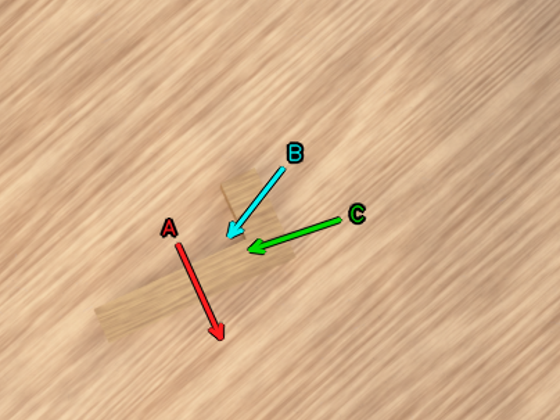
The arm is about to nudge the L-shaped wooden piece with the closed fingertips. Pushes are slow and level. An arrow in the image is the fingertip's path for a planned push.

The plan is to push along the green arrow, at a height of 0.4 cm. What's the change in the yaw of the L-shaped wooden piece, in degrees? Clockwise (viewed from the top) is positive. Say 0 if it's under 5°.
0

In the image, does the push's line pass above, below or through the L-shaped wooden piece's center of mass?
Through it

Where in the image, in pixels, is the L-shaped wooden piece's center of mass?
(207, 264)

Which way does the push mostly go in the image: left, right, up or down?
left

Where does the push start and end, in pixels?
From (339, 220) to (251, 249)
